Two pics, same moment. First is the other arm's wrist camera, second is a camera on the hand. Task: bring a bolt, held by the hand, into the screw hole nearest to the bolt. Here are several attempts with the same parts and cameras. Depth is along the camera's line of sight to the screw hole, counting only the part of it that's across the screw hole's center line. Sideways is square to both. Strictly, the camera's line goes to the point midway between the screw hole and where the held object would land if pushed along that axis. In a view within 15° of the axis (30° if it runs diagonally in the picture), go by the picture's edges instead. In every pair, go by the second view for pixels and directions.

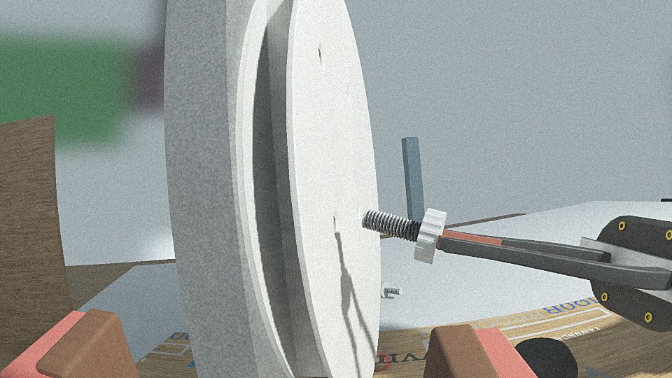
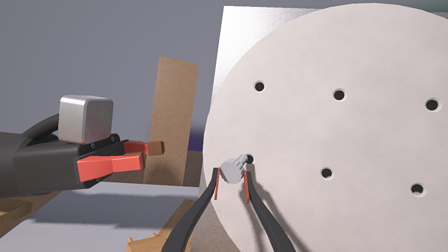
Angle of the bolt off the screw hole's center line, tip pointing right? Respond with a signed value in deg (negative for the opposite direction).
14

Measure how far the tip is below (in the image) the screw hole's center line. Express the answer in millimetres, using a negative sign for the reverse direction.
-3.2

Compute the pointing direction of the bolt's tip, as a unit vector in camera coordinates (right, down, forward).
[0.44, -0.28, 0.85]

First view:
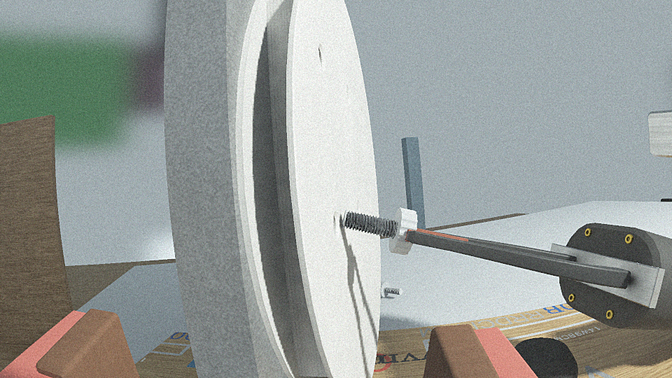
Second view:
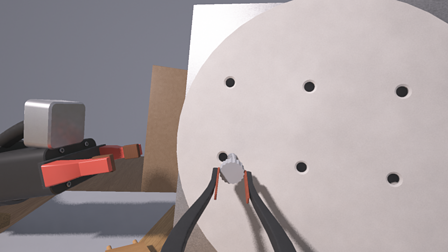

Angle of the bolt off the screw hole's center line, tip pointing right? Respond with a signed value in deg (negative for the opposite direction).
-10

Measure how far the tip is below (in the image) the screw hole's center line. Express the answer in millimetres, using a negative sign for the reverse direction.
-0.9

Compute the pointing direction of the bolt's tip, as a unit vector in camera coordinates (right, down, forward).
[0.04, -0.31, 0.95]

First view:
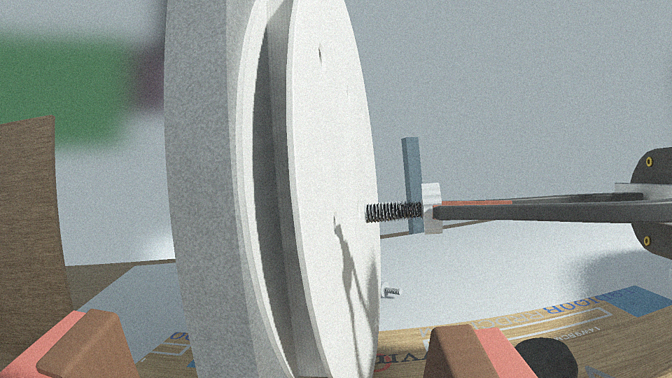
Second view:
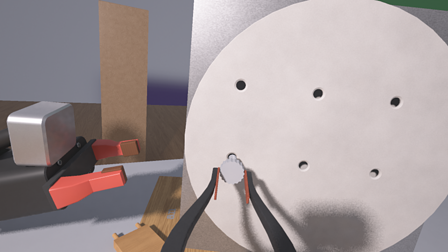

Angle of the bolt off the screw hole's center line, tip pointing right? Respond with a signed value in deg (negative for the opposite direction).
2

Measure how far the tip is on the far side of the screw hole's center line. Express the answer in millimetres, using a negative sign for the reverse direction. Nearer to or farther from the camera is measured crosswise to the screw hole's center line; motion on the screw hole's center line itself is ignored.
-4.0

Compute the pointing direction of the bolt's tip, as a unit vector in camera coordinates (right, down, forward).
[0.06, -0.24, 0.97]

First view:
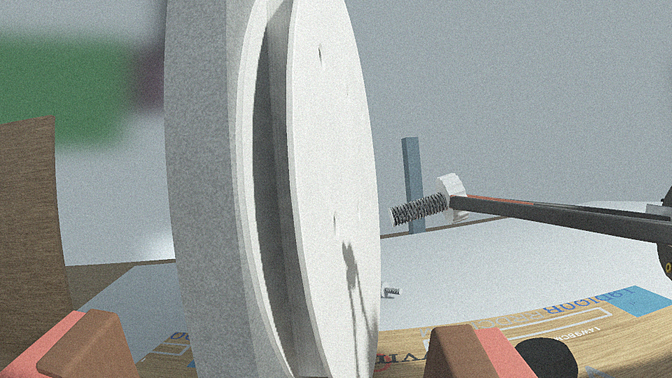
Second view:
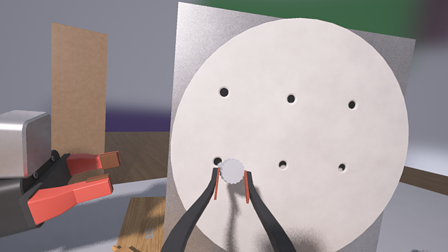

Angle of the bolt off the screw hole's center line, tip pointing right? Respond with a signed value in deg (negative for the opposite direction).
-14

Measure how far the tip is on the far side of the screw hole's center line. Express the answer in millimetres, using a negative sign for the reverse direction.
-1.2

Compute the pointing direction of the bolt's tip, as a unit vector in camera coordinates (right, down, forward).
[-0.33, 0.06, 0.94]
